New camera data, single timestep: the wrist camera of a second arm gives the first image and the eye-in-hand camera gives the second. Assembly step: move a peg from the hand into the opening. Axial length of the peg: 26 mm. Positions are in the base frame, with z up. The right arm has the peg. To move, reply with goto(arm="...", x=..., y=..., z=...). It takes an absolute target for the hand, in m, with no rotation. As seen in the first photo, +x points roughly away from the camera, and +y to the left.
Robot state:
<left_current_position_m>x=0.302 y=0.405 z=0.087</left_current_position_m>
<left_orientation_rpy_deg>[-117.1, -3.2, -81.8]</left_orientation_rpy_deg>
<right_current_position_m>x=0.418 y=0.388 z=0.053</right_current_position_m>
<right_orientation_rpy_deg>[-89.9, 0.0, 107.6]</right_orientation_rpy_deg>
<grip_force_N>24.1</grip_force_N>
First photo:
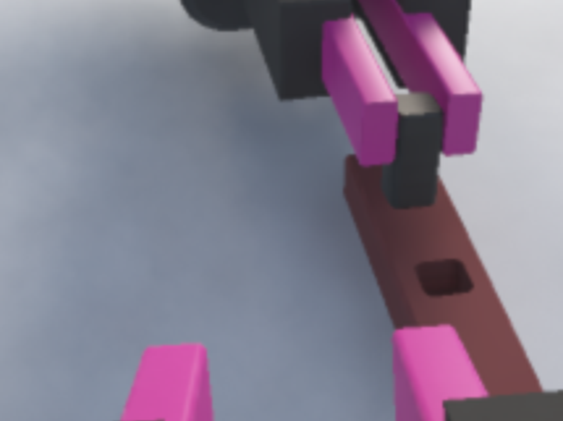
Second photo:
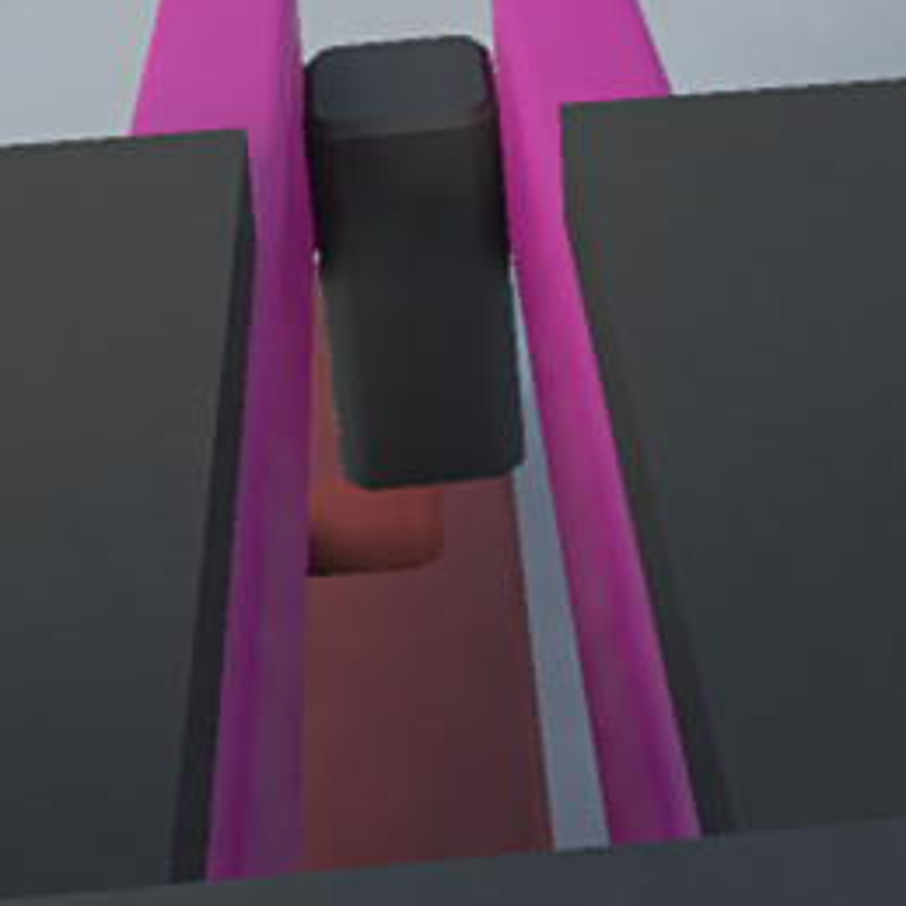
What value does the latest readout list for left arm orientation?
[-117.1, -3.2, -81.8]

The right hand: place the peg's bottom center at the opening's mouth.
goto(arm="right", x=0.406, y=0.378, z=0.038)
